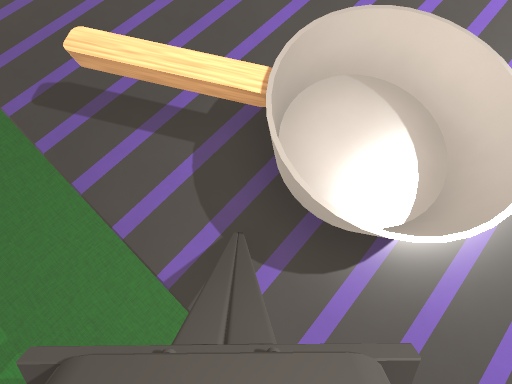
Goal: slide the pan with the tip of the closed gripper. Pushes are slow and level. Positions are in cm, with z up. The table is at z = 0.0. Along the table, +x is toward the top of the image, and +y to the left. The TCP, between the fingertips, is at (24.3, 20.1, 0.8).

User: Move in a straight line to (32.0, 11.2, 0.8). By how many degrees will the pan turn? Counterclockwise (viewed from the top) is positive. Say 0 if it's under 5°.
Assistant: 0

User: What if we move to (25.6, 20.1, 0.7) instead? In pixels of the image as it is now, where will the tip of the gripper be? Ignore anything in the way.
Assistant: (238, 217)
